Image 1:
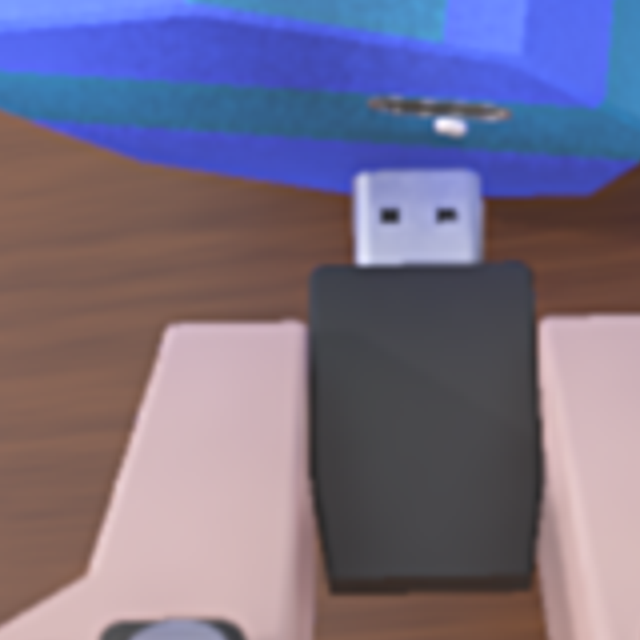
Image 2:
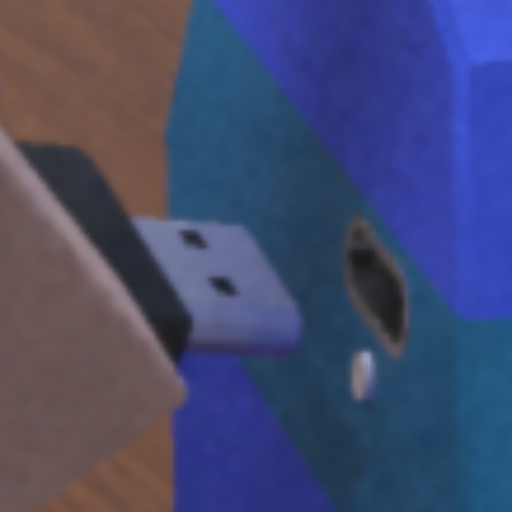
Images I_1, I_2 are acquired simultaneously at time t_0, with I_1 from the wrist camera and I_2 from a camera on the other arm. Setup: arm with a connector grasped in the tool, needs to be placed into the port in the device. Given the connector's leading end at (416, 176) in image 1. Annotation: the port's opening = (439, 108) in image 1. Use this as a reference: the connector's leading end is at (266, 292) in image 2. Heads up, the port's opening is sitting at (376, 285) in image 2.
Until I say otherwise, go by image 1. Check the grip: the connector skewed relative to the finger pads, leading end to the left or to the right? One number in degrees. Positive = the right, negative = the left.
0
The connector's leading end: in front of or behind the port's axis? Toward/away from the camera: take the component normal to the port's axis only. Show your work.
Image 1: leading end at (416, 176), port at (439, 108)
Image 2: leading end at (266, 292), port at (376, 285)
Let g be the gap along the axis, d the offset away from image 1's camera, and s the offset to the right in image 1
s ≈ -1.0 mm
In image 1 it looks 4.6 mm out along the axis: 0.97 g + 0.23 d = 4.6
In image 2 it looks 0.0 mm across the axis (down is positive): 0.82 d + 0.57 s = 0.0
Solving: g = 4.6 mm, d = 0.7 mm
Answer: behind
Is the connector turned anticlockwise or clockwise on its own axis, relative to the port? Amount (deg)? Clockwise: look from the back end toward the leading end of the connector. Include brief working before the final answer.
Across its leading end, its midline runs from (354, 177) to (478, 175)
Matched to the port, that would run from (356, 182) to (478, 170)
So it's rolled about 12° clockwise
Answer: 12 deg clockwise
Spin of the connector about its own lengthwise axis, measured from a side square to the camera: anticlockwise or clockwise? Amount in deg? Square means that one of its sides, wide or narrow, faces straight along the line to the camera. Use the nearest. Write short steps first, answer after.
Across its leading end, its midline runs from (354, 177) to (478, 175)
Square to the camera, that would run from (354, 178) to (478, 174)
So it's rolled about 1° clockwise
Answer: 1 deg clockwise
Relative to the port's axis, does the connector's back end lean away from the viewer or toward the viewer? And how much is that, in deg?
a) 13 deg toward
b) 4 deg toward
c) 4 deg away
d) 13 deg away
a
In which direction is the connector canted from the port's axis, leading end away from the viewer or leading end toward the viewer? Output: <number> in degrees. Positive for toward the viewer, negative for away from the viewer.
-13
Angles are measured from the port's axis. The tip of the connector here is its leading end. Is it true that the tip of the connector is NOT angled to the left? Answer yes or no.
no
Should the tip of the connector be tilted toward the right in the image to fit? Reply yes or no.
yes
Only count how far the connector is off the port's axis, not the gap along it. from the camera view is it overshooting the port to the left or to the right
to the left
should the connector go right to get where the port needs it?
yes
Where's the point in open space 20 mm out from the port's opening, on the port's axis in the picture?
(405, 415)
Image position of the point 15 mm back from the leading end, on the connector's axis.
(424, 398)
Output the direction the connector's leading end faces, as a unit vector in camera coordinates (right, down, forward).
[-0.01, -0.85, 0.53]
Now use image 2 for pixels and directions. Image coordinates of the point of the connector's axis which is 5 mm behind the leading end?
(164, 285)
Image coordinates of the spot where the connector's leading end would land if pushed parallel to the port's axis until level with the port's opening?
(368, 287)
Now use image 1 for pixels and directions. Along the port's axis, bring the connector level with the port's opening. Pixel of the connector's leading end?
(424, 109)
